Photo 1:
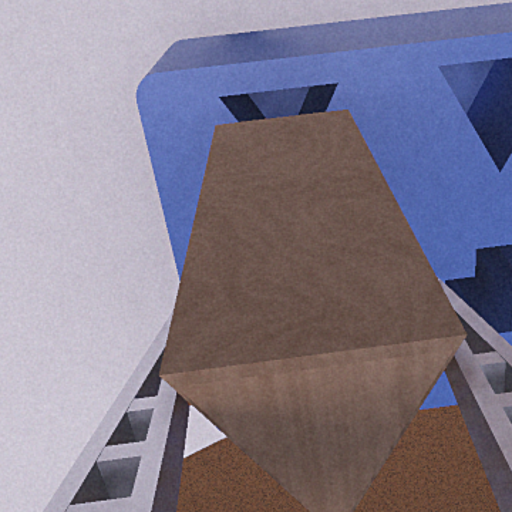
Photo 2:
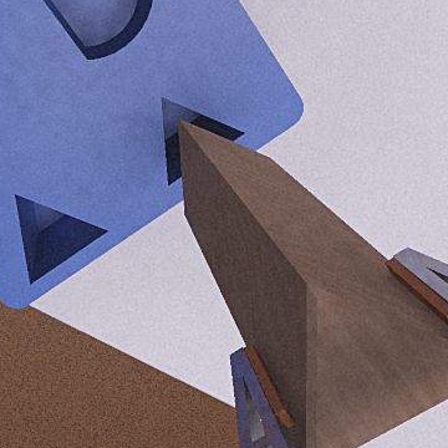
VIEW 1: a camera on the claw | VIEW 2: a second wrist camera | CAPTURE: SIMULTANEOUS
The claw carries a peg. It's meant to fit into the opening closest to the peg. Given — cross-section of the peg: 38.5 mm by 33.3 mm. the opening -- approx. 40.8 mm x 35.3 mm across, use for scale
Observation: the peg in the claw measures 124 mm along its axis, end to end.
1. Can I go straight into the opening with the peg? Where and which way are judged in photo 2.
Yes. It's lined up and straight, so push it straight in.
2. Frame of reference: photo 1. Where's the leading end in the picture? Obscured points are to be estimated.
(286, 153)
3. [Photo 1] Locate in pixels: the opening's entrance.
(283, 124)
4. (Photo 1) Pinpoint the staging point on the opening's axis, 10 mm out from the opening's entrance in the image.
(284, 132)
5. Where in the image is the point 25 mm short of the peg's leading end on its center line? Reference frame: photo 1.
(290, 181)
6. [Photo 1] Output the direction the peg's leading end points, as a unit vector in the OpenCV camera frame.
[-0.10, -0.50, 0.86]
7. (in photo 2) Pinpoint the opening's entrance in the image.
(191, 139)
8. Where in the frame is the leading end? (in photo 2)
(210, 163)
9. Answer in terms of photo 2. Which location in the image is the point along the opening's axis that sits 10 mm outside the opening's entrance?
(196, 145)
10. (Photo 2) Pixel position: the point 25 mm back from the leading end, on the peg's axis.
(226, 185)
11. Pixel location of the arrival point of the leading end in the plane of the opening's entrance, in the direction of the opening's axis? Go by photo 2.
(191, 139)
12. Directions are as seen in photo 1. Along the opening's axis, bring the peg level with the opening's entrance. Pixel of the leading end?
(283, 124)
